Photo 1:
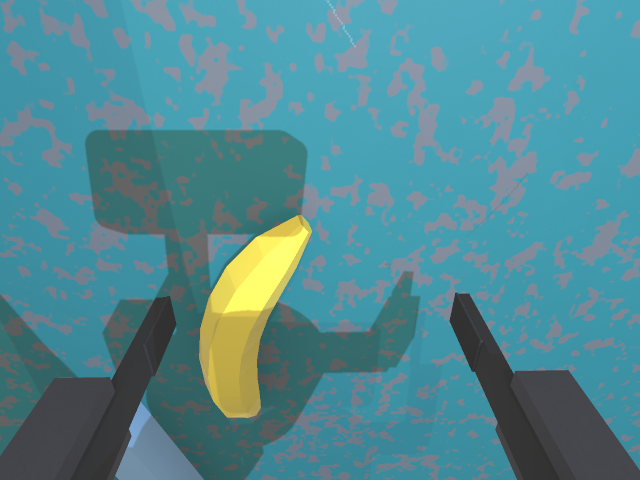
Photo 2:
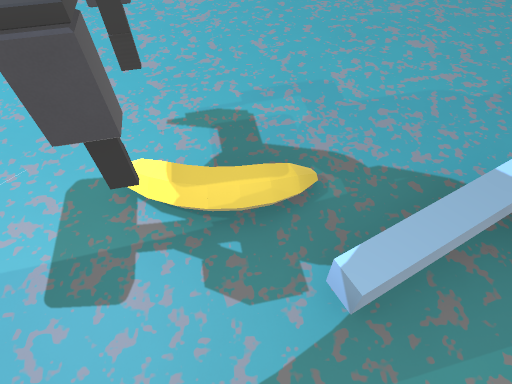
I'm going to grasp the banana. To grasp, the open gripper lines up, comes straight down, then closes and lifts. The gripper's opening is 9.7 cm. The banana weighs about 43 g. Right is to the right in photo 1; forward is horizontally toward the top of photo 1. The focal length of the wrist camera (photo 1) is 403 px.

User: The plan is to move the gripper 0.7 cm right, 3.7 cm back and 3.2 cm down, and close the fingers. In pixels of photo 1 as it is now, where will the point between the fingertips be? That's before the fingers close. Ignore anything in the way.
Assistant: (329, 326)

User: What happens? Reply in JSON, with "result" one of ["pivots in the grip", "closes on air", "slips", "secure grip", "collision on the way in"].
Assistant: {"result": "collision on the way in"}

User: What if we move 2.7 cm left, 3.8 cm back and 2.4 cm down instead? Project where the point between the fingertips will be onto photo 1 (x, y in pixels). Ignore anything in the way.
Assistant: (252, 340)

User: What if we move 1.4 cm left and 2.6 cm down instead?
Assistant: (278, 266)

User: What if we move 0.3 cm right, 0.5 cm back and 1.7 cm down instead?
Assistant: (321, 291)

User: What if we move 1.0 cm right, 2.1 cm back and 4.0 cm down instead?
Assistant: (334, 286)

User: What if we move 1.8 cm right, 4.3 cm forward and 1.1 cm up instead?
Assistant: (380, 210)

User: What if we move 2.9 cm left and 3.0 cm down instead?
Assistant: (243, 262)
